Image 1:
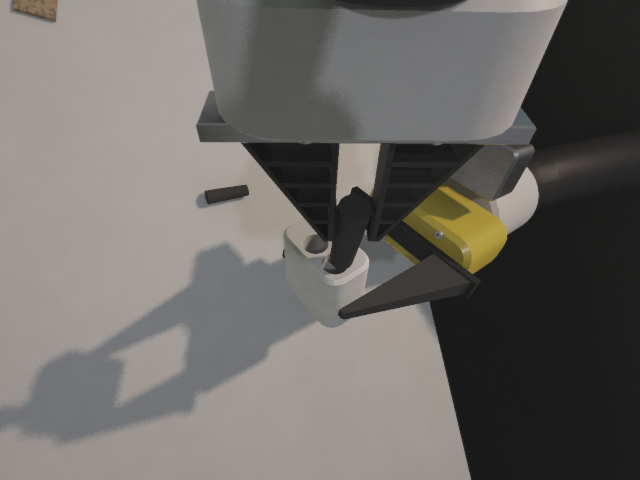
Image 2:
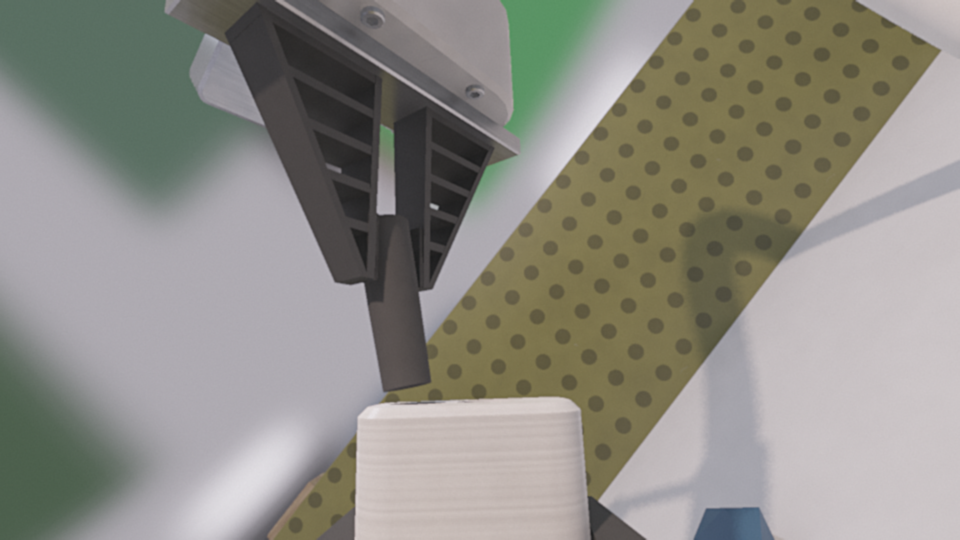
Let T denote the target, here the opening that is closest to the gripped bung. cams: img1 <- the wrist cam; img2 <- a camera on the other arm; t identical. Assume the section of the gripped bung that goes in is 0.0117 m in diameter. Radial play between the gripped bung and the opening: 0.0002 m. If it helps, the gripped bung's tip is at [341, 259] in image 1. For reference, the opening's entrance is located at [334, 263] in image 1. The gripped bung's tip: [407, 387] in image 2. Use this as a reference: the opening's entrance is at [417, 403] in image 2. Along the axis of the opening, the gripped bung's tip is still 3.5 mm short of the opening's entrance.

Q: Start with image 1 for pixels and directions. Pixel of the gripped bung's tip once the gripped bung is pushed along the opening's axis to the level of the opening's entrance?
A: [340, 264]
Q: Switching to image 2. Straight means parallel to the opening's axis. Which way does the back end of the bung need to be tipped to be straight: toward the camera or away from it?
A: The back end needs to be tipped toward the camera.
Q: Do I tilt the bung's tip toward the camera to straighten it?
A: No.
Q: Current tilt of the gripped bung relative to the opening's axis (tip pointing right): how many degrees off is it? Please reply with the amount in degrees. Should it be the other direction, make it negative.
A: 9
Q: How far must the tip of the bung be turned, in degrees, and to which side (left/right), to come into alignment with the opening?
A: 9 degrees, left
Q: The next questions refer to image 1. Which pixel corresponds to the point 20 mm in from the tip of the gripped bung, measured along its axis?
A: [348, 234]
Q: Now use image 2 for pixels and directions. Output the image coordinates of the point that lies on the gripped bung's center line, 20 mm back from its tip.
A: [393, 297]
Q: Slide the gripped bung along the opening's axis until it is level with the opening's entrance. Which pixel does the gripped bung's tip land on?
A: [407, 404]
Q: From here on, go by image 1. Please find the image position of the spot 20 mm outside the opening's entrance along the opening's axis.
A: [337, 233]
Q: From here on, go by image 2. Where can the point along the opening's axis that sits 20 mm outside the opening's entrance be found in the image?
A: [417, 310]
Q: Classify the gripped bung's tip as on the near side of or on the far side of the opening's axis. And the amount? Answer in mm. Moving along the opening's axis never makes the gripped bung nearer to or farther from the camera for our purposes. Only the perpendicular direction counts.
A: 1.6 mm to the near side
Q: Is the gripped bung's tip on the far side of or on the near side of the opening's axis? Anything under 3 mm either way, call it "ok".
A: ok
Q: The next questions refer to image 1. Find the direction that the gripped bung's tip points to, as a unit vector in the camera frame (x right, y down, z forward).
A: [-0.09, 0.54, 0.84]
